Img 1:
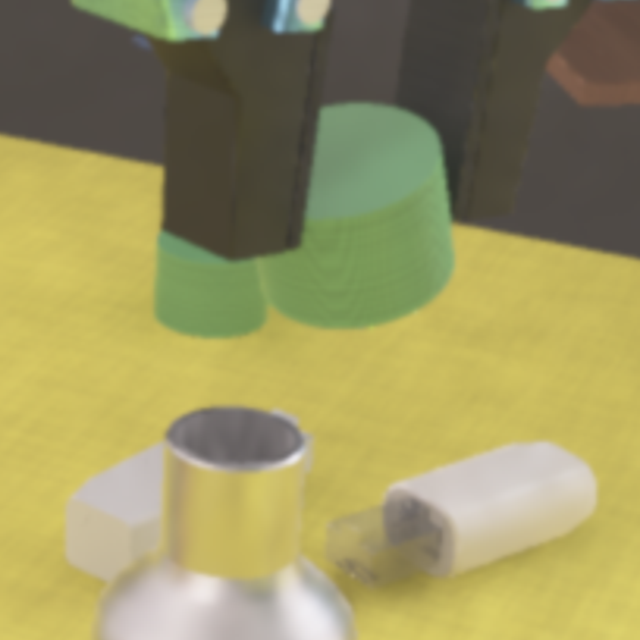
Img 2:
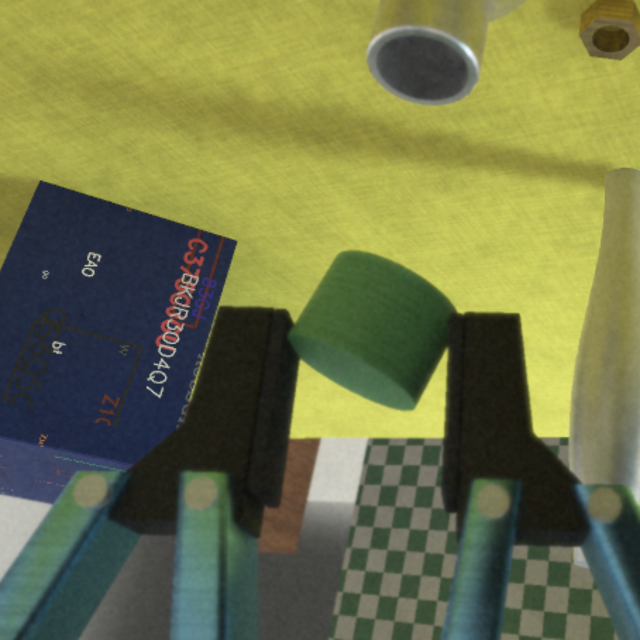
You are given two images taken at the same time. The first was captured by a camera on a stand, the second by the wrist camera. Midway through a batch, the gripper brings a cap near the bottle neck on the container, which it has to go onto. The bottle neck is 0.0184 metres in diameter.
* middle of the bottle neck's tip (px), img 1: (235, 436)
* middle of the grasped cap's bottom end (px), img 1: (357, 270)
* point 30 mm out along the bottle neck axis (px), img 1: (248, 221)
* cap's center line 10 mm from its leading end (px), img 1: (346, 202)
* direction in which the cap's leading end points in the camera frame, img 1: [0.20, 0.80, 0.57]
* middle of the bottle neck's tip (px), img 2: (422, 69)
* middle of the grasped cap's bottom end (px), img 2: (398, 290)
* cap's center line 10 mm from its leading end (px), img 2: (369, 341)
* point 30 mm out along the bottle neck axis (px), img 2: (388, 229)
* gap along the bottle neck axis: 30.3 mm
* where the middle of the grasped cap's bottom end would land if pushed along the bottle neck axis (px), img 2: (427, 142)
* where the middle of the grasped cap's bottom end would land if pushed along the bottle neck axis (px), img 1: (339, 495)
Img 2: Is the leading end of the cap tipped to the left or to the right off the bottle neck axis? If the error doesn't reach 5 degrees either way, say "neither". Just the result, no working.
right
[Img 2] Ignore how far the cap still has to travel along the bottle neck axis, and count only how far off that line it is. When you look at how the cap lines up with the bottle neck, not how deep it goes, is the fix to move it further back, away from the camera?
No
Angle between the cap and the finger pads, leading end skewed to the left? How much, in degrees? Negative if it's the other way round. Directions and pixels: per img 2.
-23.9
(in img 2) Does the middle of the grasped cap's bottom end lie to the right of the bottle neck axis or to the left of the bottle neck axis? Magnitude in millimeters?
3.3 mm right
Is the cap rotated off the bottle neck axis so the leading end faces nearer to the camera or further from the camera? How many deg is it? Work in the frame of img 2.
5.0 degrees nearer
